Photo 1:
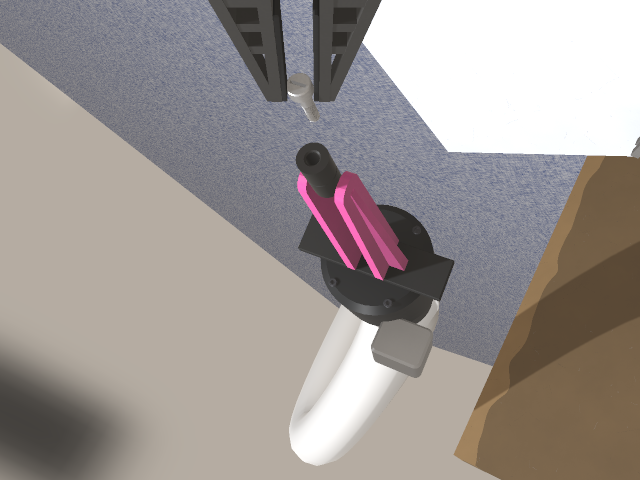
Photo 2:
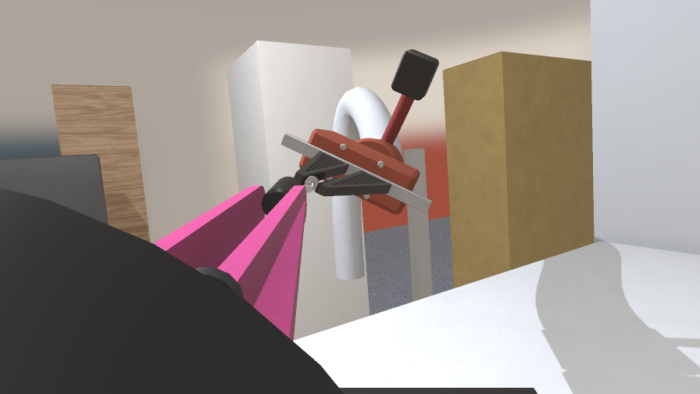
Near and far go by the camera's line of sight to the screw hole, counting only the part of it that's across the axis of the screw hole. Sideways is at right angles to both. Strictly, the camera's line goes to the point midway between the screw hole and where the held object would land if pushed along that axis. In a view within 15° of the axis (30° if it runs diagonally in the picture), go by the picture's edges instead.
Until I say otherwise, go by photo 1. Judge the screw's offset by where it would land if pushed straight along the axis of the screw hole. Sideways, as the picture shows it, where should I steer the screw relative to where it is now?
Further left
